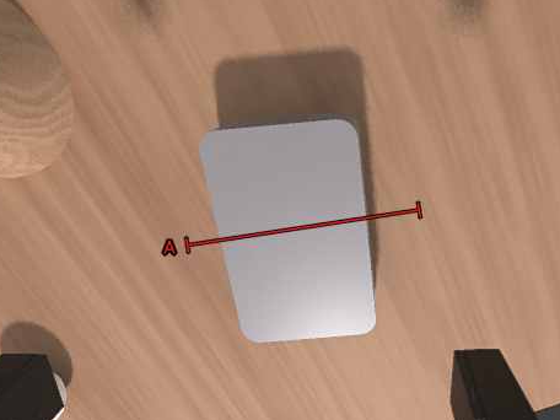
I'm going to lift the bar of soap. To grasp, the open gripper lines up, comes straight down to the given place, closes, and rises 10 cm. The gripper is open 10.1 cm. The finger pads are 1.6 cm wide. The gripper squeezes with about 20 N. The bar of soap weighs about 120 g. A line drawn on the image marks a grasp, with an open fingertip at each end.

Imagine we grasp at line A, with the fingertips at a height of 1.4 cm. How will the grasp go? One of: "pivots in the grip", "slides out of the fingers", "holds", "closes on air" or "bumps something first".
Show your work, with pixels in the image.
Open fingertips: (187, 245) and (419, 209)
Way in: clear.
The fingers overlap it by 1.3 cm from their tips.
Width at the pads: 5.9 cm
Once gripped, the pads press on it head-on.
Weight: about 120 g
Center of mass: (299, 231), 0.2 cm horizontally from the middle of where it's gripped
The pads can hold that.
Answer: holds
